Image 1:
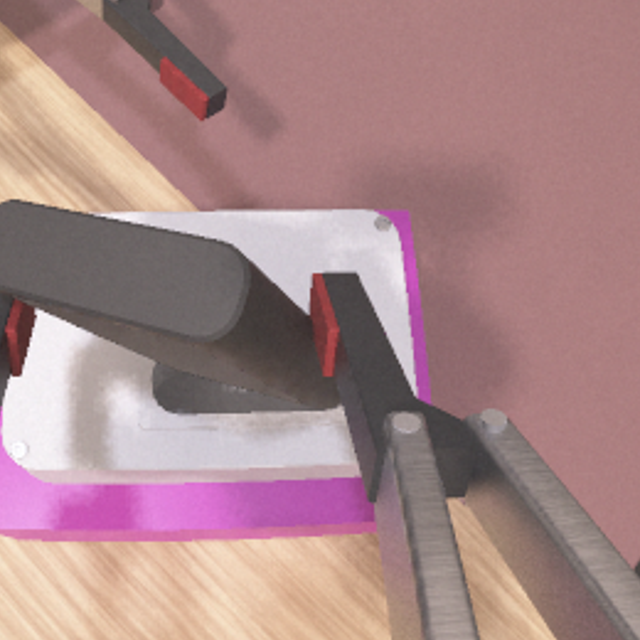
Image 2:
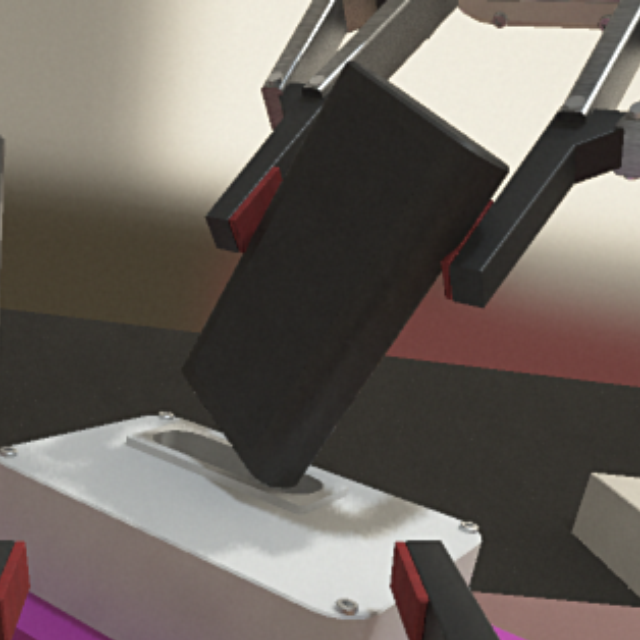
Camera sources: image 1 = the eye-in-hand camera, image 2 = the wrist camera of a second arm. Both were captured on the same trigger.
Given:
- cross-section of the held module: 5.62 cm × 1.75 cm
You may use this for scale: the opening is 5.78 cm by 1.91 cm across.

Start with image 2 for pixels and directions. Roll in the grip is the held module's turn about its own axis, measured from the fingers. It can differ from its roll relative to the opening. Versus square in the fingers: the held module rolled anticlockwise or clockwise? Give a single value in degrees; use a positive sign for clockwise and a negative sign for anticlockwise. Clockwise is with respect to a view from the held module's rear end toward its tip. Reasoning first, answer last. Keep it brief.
Across its tip, its midline runs from (214, 421) to (256, 427)
Square in the fingers, that would run from (219, 427) to (251, 422)
So it's rolled about 18° clockwise
Answer: 18

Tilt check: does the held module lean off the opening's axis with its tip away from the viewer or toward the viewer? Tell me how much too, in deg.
away, 10 deg

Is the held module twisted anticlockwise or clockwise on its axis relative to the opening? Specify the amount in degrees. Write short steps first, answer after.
Across its tip, its midline runs from (214, 421) to (256, 427)
Matched to the opening, that would run from (220, 427) to (250, 422)
So it's rolled about 20° clockwise
Answer: clockwise, 20 deg

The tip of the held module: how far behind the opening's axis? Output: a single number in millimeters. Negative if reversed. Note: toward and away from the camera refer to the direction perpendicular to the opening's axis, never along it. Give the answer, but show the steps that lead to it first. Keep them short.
Image 2: tip at (235, 424), opening at (234, 460)
Image 1: tip at (254, 359), opening at (253, 380)
Let g be the gap along the axis, d the offset away from image 2's camera, and s the offset to the right in image 2
s ≈ -1.2 mm
In image 2 it looks 10.1 mm out along the axis: 0.94 g + 0.33 d = 10.1
In image 1 it looks -1.9 mm across the axis (right is positive): 0.84 d - 0.54 s = -1.9
Solving: g = 11.8 mm, d = -3.0 mm
Answer: -3.0

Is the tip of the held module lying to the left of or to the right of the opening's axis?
left

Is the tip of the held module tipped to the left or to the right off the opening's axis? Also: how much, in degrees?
left, 20 deg
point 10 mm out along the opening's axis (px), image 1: (256, 371)
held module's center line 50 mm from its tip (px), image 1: (188, 319)
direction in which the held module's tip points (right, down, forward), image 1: [0.38, 0.29, 0.88]
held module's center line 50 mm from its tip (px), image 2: (326, 274)
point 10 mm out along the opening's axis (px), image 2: (239, 428)
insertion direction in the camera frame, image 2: [-0.13, 0.91, 0.39]
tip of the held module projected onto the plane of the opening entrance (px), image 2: (230, 462)
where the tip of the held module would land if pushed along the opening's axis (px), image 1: (250, 369)
